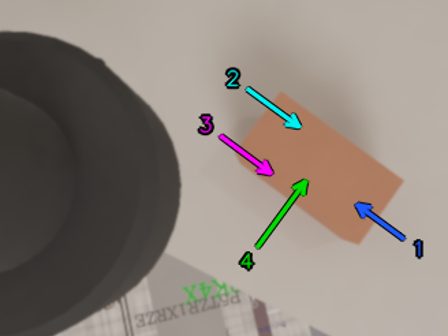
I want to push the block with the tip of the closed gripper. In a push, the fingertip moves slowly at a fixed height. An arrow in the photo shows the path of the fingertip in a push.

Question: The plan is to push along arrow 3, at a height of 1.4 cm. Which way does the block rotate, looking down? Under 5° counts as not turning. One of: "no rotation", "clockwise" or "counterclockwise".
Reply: counterclockwise
